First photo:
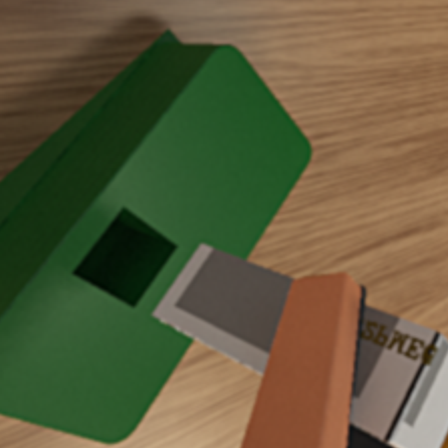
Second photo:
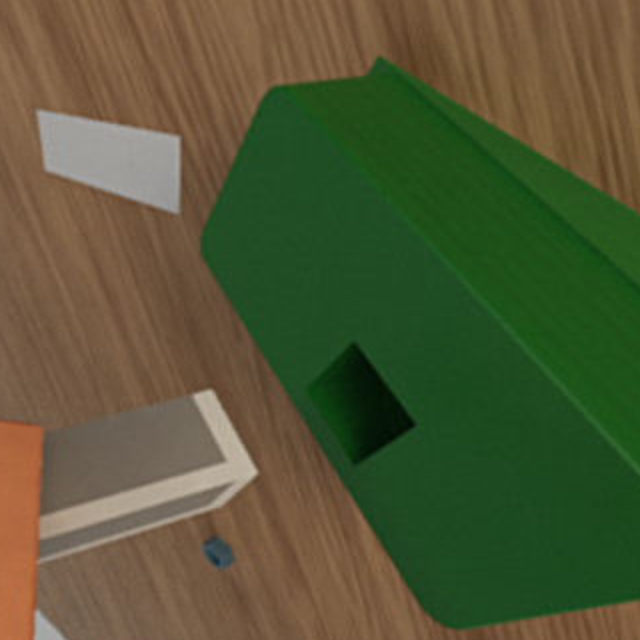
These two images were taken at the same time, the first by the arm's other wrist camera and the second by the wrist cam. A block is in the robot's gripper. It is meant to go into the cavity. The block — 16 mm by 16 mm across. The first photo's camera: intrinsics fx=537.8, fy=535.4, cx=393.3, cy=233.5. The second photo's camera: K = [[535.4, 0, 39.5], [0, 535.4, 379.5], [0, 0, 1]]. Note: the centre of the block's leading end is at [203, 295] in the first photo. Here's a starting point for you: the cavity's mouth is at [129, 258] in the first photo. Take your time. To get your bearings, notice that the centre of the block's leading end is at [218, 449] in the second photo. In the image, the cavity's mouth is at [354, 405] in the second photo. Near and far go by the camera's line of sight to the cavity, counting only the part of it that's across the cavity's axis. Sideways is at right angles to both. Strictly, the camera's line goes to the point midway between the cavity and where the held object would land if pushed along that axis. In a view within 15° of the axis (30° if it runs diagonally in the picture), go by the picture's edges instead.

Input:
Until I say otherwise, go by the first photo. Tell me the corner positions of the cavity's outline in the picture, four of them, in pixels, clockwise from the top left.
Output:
[123, 205], [178, 246], [134, 308], [71, 273]
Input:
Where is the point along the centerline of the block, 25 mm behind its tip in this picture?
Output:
[289, 335]
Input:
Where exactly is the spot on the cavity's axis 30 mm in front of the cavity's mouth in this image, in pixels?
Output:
[207, 294]
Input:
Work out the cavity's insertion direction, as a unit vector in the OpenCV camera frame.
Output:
[-0.81, -0.22, 0.55]
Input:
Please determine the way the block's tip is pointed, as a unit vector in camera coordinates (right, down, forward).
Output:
[-0.80, -0.22, 0.55]
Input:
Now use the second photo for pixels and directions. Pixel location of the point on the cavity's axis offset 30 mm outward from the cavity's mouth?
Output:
[217, 444]
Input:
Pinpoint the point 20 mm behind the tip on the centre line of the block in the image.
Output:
[115, 478]
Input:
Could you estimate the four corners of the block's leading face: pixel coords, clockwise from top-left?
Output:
[213, 389], [259, 472], [222, 505], [185, 430]
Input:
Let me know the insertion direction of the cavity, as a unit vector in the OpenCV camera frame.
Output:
[0.95, -0.22, 0.23]
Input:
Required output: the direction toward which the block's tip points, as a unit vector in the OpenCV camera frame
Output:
[0.95, -0.22, 0.22]
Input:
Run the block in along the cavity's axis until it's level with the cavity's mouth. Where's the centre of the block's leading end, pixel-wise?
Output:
[354, 410]
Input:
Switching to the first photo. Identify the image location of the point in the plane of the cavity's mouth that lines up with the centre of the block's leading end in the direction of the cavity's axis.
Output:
[125, 260]
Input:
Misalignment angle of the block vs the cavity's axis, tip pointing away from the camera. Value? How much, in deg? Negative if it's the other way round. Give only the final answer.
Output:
0
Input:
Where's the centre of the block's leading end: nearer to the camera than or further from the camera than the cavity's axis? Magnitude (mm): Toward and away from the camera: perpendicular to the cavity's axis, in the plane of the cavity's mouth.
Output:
1 mm nearer
